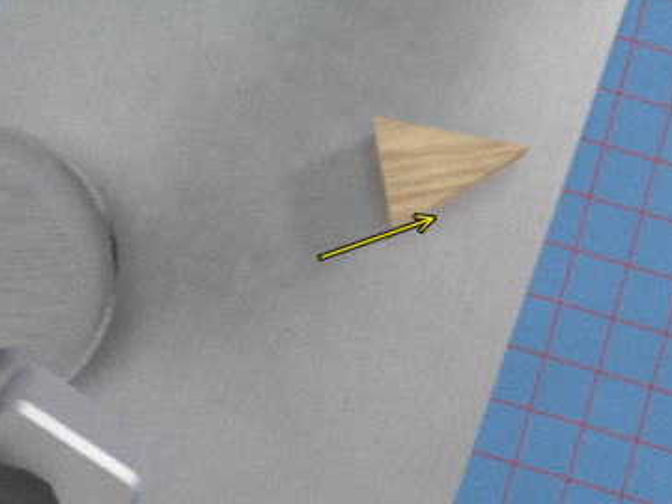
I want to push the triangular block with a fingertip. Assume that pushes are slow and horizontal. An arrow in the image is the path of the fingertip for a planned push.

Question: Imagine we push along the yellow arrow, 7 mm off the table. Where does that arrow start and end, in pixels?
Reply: From (320, 257) to (432, 218)

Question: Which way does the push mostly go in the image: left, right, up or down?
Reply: right

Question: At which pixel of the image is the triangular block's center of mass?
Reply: (429, 170)

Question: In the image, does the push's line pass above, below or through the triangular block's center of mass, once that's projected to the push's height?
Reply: Below it

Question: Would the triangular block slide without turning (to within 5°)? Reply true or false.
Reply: false
